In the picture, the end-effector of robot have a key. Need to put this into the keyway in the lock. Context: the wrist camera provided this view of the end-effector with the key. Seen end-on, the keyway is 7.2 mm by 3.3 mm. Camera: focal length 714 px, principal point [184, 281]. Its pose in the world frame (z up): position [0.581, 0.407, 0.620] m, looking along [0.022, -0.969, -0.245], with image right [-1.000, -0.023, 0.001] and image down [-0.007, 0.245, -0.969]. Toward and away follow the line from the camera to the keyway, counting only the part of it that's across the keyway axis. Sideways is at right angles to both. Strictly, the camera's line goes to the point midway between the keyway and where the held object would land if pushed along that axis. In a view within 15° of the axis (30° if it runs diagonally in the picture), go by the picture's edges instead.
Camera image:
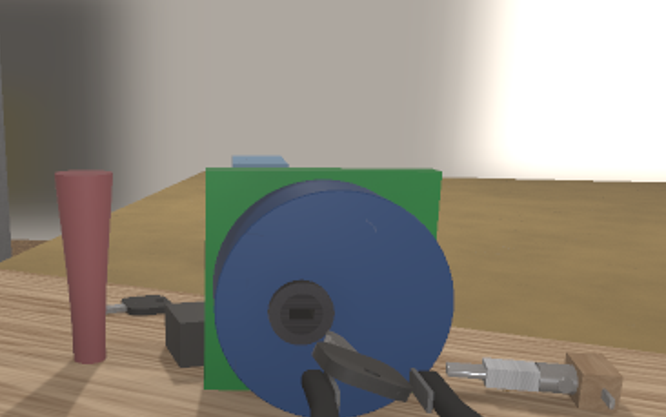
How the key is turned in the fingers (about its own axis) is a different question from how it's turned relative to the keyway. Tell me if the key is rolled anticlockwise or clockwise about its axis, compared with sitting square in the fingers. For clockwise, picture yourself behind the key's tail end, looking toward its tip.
Clockwise
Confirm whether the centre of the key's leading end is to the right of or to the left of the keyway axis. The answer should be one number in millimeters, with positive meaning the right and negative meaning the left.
4.3
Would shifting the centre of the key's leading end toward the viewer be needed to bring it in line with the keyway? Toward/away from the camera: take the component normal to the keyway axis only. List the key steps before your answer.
Tip at [329, 335], keyway at [301, 314]
Gap along the axis ≈ 3.3 mm
Pushed straight in, it lands at [327, 331]
Its miss has a component of 26.5 px away from the viewer
Scale that way ≈ 3.27 px/mm
Offset = 26.5 / 3.27 = 8.1 mm
=> Yes
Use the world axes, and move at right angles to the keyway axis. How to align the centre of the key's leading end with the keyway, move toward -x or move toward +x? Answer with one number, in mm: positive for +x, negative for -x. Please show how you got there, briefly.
Move to the right ≈ -4.3 mm, along [-0.88, 0.00, 0.47]
Move away from the viewer ≈ -8.1 mm, along [-0.47, 0.00, -0.88]
x: -4.3 × -0.88 + -8.1 × -0.47 = 7.6 mm
=> 7.6
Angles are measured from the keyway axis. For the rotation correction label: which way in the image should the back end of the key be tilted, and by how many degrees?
Left, 5°
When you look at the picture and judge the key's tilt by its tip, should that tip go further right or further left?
The tip should go further right.
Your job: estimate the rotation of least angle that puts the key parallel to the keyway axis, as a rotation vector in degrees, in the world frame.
[-2, 0, -4]
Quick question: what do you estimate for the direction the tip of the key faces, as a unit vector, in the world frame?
[0.08, -1.00, -0.04]
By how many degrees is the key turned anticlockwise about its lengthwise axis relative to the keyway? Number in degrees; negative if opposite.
-20
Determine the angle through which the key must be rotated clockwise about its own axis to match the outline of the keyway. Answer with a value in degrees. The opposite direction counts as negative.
-20
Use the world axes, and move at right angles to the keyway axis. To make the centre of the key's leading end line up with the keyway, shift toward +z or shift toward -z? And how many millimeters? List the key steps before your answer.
Move to the right ≈ -4.3 mm, along [-0.88, 0.00, 0.47]
Move away from the viewer ≈ -8.1 mm, along [-0.47, 0.00, -0.88]
z: -4.3 × 0.47 + -8.1 × -0.88 = 5.1 mm
=> +z, 5.1 mm
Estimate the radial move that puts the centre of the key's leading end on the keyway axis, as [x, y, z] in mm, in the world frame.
[7.6, 0.0, 5.1]
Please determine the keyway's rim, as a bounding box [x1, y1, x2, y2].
[288, 308, 314, 319]
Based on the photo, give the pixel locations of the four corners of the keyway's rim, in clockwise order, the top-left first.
[289, 308], [314, 309], [313, 319], [288, 319]
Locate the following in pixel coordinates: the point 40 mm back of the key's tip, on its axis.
[372, 383]
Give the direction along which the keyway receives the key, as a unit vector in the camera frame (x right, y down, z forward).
[0.02, -0.25, 0.97]
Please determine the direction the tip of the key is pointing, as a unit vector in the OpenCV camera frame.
[-0.05, -0.21, 0.98]
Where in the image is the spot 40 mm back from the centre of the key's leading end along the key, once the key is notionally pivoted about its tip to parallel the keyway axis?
[358, 389]
